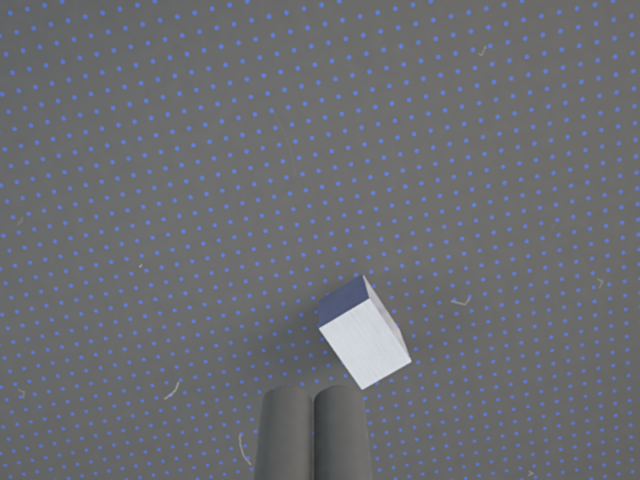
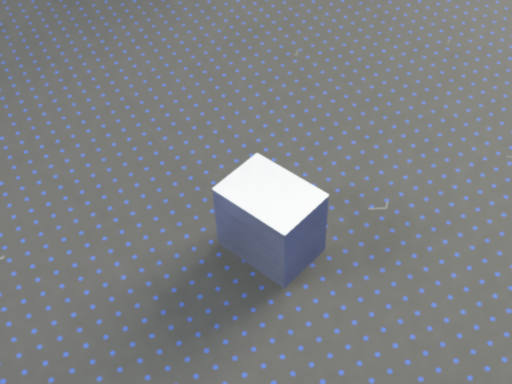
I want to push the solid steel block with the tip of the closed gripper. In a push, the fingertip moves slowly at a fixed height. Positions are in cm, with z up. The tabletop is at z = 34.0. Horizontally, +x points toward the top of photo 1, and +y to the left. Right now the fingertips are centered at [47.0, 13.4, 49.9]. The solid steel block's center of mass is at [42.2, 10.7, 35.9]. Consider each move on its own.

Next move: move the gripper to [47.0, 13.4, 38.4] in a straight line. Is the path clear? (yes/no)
yes

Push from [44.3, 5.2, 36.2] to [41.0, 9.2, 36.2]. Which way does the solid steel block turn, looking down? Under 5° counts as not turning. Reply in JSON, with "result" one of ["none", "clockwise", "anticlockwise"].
{"result": "clockwise"}

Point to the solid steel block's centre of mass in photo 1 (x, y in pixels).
[362, 329]

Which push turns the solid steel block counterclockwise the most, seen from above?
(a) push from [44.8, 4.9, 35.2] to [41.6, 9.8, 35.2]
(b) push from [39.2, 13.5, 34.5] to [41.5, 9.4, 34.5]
(b)

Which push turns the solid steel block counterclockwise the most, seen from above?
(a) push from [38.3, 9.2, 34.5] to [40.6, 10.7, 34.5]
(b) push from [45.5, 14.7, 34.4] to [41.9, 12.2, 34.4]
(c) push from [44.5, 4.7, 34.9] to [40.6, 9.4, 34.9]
(b)
